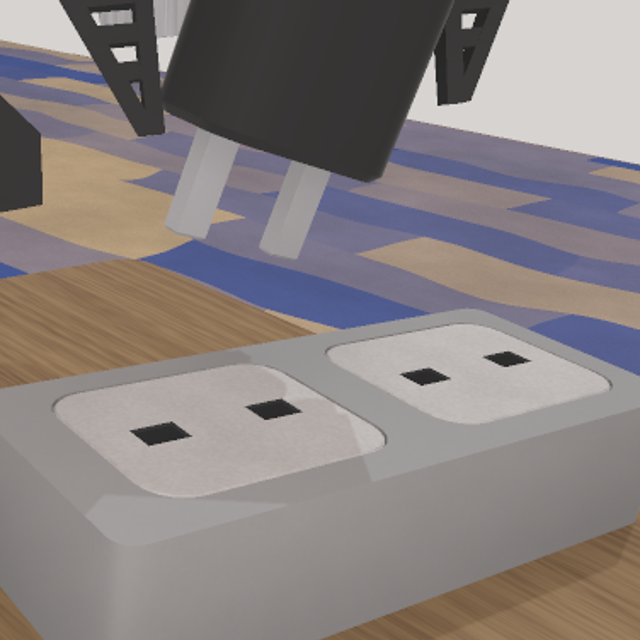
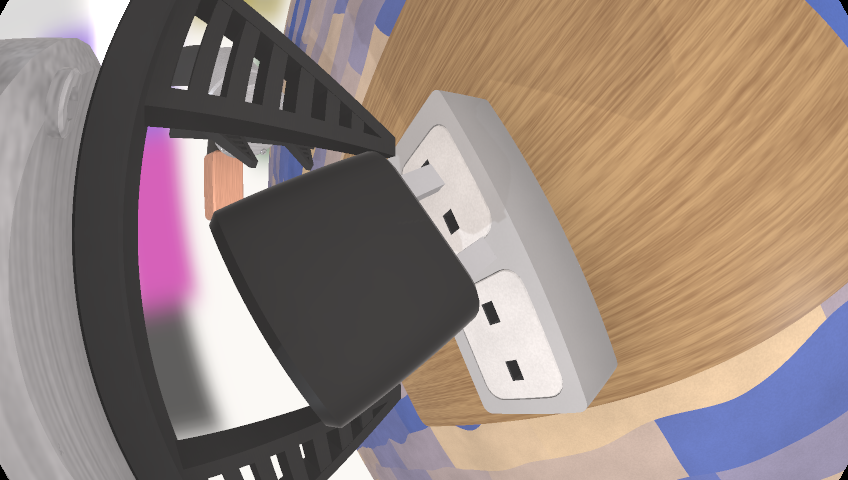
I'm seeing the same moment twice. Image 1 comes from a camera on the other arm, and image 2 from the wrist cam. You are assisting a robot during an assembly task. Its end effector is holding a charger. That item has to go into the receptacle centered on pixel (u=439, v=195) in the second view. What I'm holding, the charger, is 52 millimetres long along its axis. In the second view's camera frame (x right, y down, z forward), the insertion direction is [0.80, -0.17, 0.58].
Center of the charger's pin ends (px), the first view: (232, 245)
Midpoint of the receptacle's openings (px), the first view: (219, 420)
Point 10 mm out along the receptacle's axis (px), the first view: (226, 362)
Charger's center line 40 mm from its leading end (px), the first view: (317, 15)
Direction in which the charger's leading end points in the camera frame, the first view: [-0.32, 0.89, 0.32]
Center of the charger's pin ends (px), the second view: (460, 212)
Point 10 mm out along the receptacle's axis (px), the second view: (416, 198)
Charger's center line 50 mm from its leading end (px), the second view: (270, 324)
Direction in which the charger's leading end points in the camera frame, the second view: [0.70, -0.42, 0.57]
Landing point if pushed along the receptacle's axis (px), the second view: (508, 205)
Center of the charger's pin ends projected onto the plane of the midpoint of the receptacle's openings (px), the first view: (220, 347)

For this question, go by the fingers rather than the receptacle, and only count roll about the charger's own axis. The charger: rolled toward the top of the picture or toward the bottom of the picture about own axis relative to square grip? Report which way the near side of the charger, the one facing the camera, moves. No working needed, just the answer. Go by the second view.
Up

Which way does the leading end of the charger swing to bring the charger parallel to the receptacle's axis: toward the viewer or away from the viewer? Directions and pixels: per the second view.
Toward

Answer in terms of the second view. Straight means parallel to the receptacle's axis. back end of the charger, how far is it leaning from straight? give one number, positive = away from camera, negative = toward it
-3°

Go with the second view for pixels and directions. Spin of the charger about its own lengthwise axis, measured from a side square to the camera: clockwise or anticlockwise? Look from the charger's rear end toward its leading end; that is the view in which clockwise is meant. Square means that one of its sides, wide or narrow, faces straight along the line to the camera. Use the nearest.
Anticlockwise

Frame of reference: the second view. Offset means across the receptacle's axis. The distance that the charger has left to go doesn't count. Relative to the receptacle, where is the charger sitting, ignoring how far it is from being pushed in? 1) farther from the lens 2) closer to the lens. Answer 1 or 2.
2

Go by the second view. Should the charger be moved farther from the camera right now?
Yes

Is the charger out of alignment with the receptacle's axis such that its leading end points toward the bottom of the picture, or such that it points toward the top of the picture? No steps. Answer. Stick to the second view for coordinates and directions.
Up
